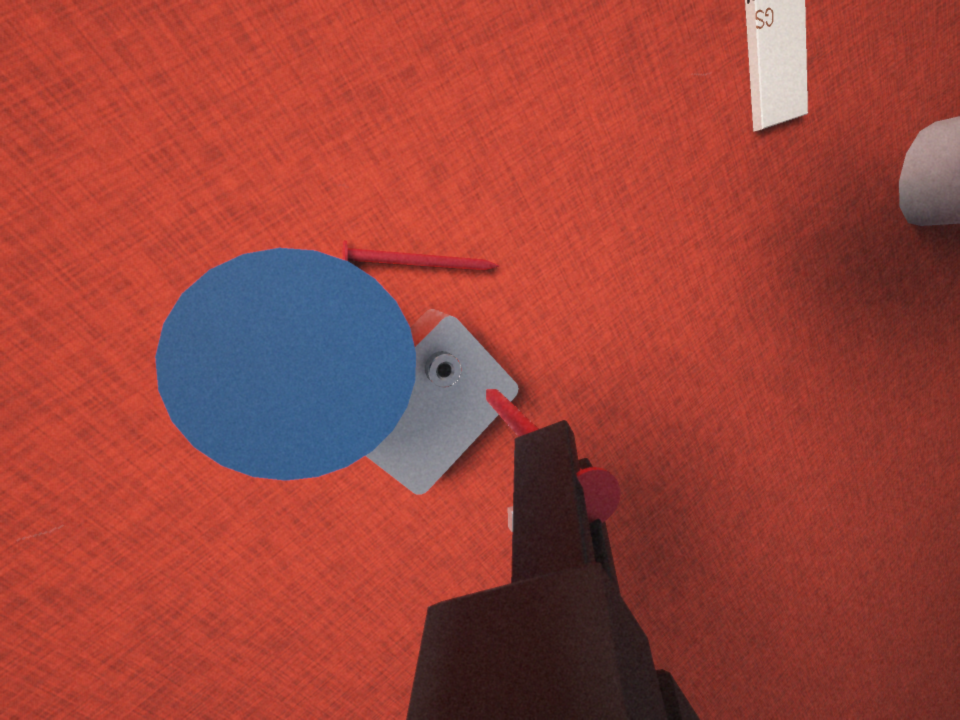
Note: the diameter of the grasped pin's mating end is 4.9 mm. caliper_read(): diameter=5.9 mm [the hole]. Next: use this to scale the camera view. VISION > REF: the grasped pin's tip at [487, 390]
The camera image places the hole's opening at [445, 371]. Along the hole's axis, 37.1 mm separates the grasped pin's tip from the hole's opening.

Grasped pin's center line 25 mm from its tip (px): [511, 414]
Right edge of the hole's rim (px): [452, 370]
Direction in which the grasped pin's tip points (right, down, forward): [-0.24, -0.20, 0.95]
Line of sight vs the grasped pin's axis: 21.9°
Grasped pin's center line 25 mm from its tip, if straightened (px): [522, 415]
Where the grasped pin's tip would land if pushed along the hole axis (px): [451, 364]
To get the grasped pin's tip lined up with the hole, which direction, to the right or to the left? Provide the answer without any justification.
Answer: Left
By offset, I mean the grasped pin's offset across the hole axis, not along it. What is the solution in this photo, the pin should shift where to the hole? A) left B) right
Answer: A
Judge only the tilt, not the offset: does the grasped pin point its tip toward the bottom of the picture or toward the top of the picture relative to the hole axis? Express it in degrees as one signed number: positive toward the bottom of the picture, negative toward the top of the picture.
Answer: 1.5
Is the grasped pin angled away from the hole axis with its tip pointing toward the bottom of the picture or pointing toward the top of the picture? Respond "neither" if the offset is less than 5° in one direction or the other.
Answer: neither
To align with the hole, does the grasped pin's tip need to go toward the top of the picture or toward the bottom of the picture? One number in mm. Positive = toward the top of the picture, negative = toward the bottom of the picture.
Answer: -2.5
